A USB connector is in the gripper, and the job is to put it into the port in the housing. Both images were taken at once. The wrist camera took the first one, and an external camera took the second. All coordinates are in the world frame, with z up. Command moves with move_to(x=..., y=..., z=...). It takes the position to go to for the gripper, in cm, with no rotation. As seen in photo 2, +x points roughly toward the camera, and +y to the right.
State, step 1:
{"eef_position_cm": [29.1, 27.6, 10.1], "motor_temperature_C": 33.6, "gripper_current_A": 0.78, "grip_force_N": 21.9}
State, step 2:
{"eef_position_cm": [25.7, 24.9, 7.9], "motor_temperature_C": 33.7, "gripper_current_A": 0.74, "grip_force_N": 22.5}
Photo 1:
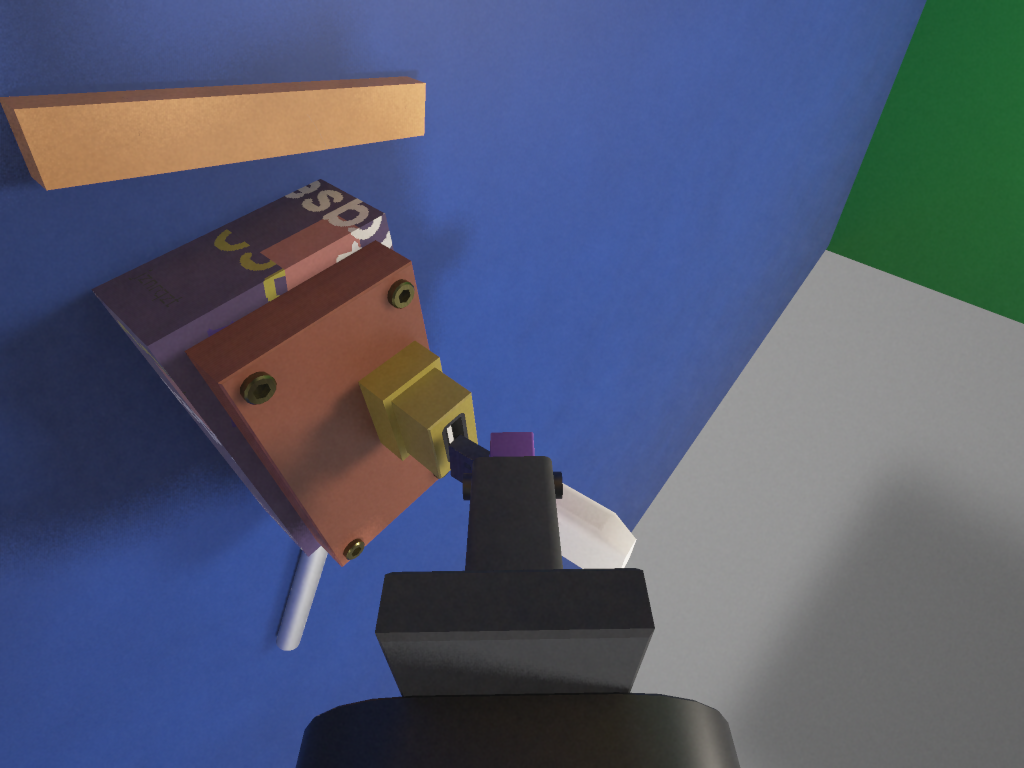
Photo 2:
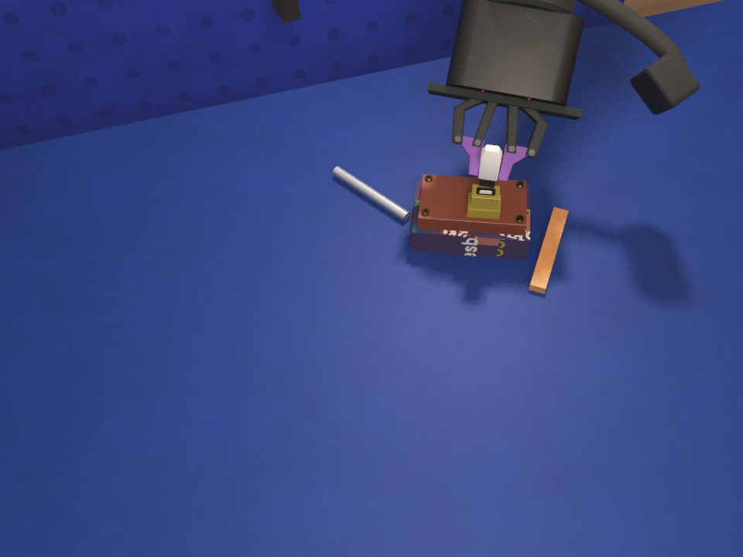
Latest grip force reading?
22.5 N
